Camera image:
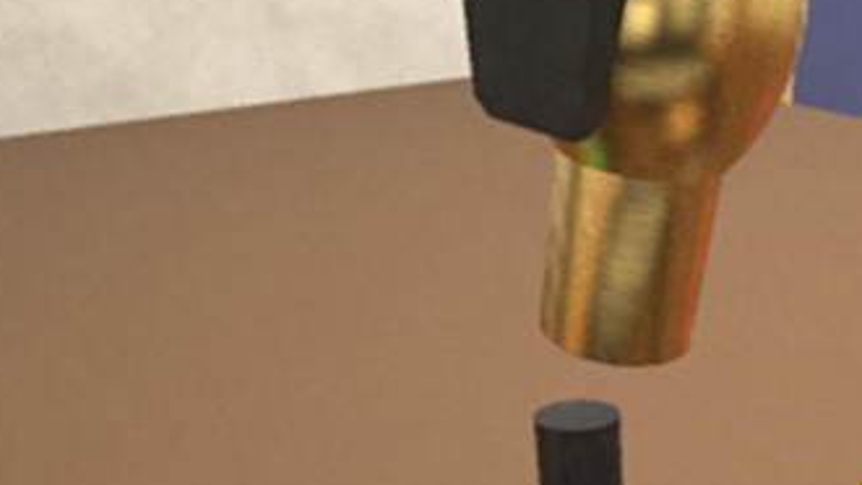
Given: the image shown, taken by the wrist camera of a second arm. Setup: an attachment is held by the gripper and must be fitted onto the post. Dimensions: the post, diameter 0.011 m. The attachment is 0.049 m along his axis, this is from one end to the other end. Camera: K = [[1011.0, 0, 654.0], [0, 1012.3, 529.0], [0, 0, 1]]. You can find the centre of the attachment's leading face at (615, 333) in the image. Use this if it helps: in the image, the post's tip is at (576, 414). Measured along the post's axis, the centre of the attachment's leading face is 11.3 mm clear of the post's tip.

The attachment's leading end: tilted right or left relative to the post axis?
Left
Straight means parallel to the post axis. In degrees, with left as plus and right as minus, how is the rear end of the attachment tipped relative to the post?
-10°
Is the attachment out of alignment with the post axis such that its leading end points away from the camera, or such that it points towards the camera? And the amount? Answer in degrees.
8° away
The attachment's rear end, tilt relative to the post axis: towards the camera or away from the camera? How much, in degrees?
8° towards
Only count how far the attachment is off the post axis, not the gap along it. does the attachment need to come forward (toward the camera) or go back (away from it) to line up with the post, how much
back, 3.9 mm
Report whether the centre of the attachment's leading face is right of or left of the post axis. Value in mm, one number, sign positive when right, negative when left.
5.2
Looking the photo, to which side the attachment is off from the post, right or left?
Right
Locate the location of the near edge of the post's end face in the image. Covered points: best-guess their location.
(576, 430)
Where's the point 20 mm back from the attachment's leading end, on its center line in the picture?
(640, 160)
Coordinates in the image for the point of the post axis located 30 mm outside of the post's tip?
(561, 162)
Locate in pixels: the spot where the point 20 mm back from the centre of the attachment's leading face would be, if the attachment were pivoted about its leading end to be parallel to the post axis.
(608, 153)
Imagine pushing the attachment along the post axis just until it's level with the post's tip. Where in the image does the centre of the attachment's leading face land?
(619, 423)
